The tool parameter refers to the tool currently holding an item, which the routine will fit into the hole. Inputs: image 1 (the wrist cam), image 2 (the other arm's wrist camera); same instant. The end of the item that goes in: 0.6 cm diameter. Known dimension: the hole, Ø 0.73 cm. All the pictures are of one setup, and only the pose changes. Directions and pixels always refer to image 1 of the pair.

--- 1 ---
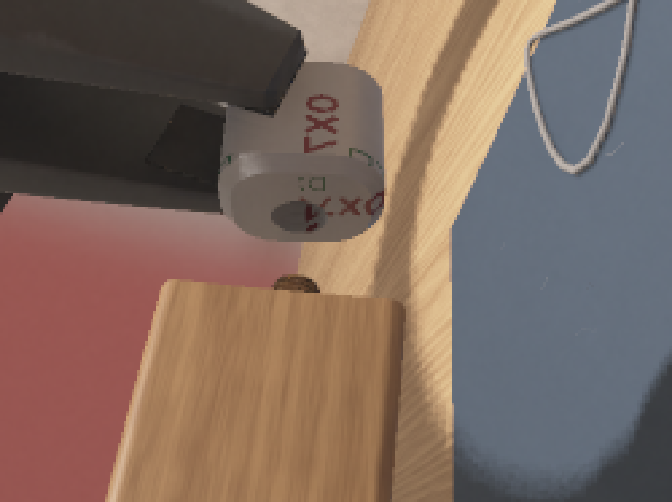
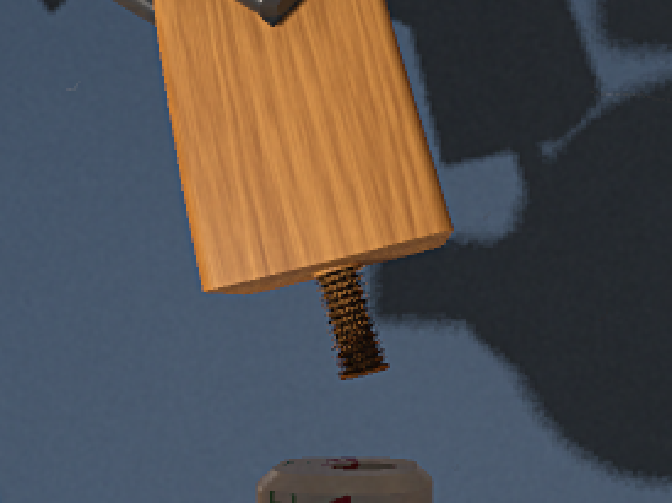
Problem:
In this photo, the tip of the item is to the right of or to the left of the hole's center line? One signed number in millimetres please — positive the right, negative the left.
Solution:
0
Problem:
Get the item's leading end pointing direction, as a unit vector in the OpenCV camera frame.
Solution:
[0.06, -0.53, 0.84]

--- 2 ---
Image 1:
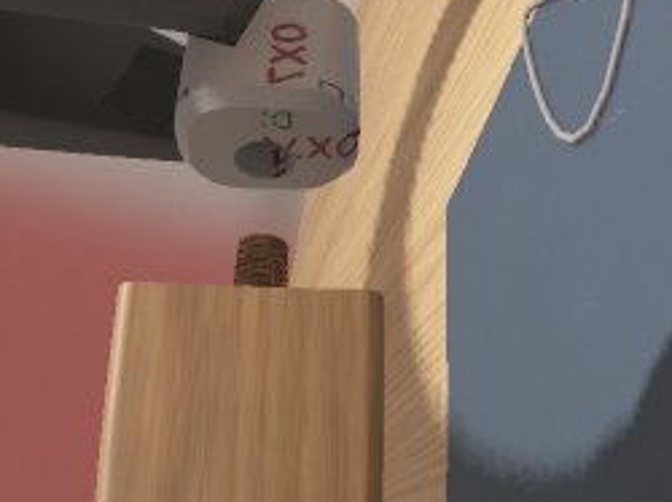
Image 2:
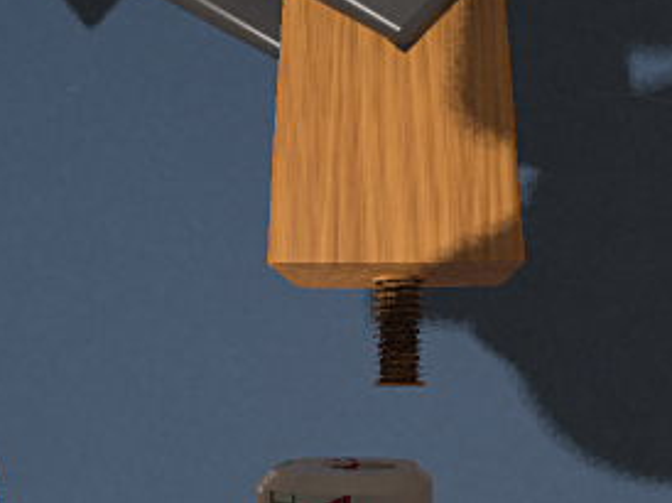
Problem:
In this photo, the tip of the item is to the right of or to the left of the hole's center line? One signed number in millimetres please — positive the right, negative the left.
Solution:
0
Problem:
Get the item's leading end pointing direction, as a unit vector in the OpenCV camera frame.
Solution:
[-0.01, -0.73, 0.68]

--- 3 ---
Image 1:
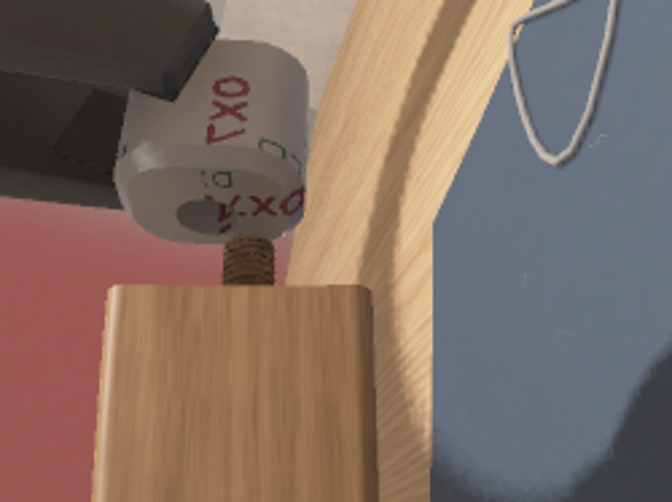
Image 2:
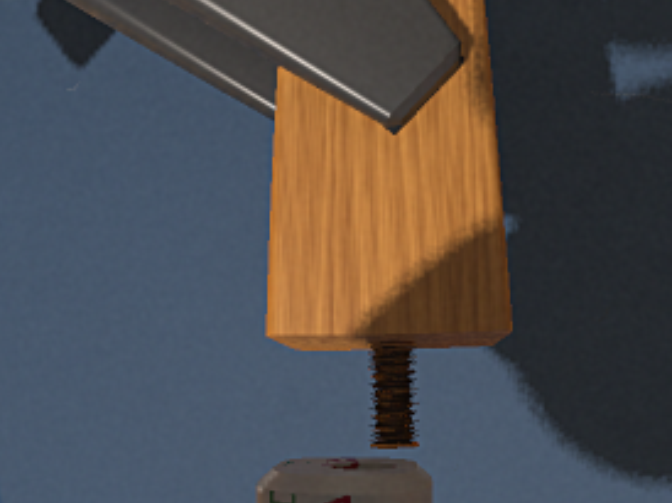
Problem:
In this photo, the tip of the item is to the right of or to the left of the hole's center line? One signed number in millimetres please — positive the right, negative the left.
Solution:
5
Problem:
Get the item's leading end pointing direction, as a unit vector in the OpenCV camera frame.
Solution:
[-0.04, -0.72, 0.69]

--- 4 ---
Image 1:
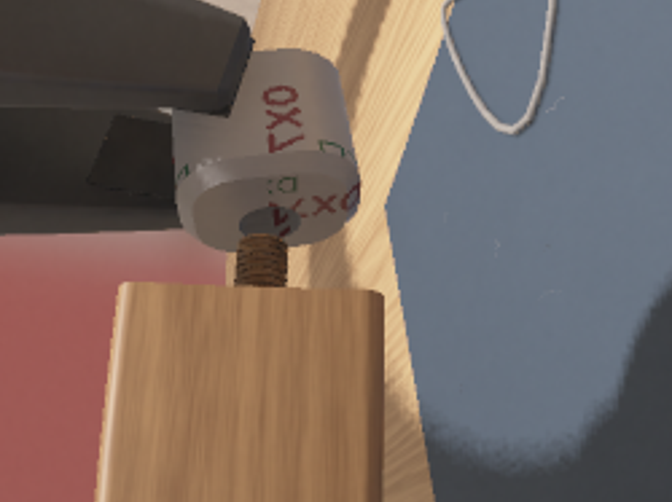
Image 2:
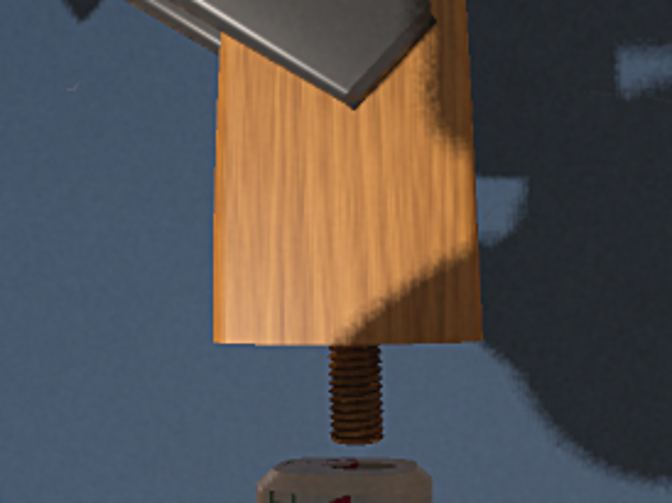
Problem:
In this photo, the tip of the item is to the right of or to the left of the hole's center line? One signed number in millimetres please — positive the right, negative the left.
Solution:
-1
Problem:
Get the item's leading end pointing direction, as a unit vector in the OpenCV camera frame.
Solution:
[-0.01, -0.73, 0.68]

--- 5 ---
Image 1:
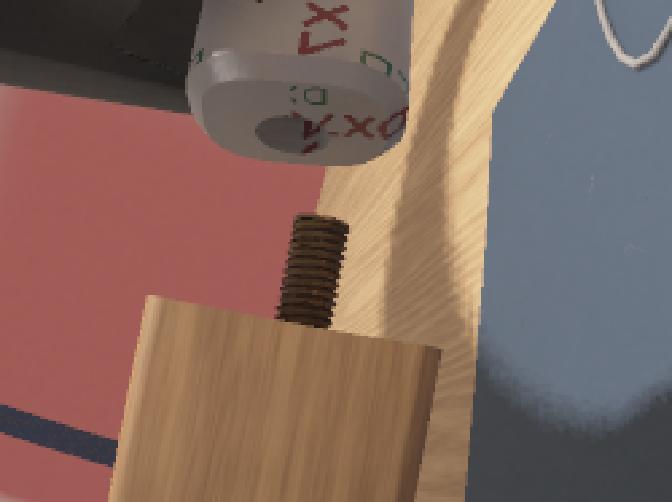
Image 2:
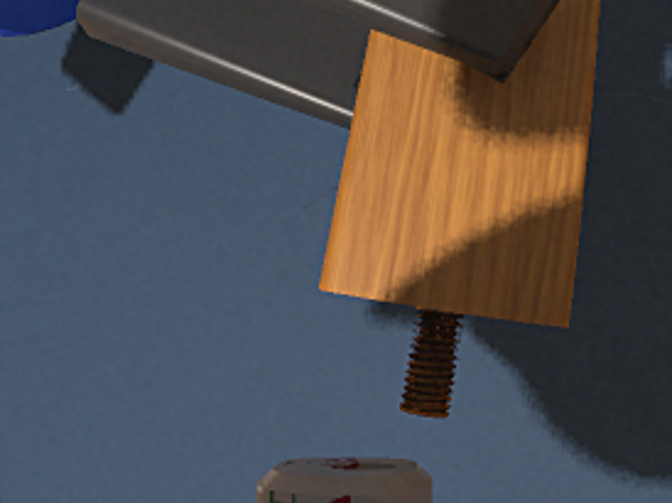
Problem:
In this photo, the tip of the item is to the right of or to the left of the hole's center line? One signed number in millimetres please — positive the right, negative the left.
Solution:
4
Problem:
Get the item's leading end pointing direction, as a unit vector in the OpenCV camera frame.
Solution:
[0.17, -0.90, 0.41]

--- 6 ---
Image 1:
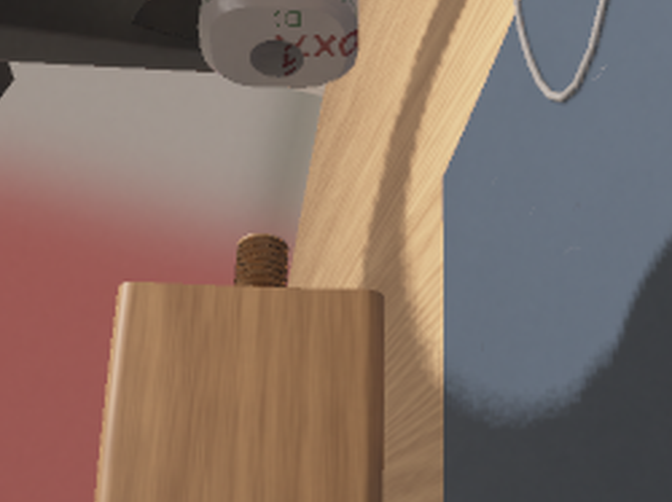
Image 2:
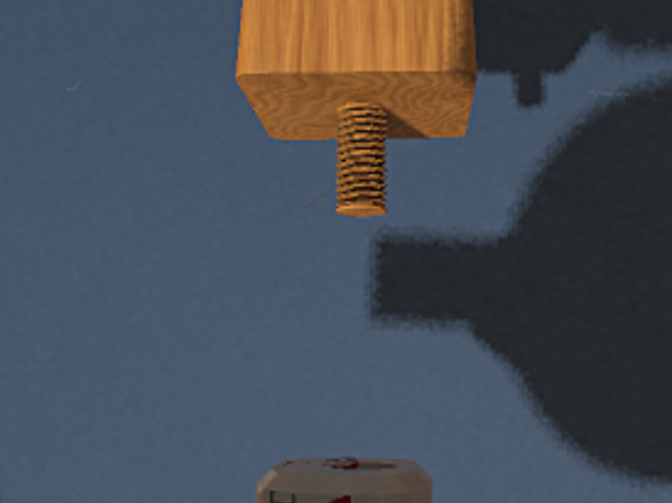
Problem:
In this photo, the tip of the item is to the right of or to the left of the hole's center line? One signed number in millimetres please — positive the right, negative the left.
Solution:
0
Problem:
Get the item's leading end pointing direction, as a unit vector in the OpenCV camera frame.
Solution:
[-0.01, -0.73, 0.68]
